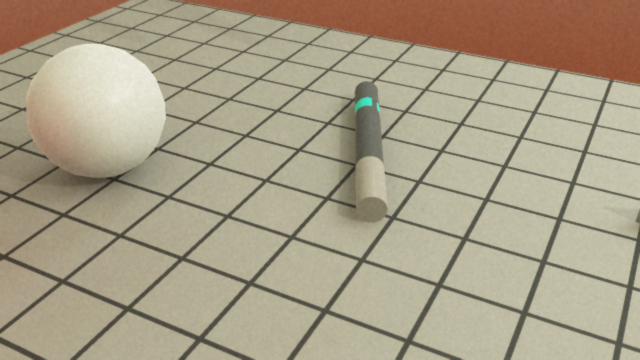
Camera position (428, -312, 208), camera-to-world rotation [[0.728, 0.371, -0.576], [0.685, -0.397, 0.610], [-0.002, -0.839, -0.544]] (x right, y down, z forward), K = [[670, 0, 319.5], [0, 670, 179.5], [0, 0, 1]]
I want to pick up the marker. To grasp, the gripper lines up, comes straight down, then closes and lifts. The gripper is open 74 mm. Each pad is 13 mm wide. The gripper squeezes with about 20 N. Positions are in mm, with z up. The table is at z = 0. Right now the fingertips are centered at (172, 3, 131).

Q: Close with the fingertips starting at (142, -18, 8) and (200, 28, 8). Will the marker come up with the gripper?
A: Yes
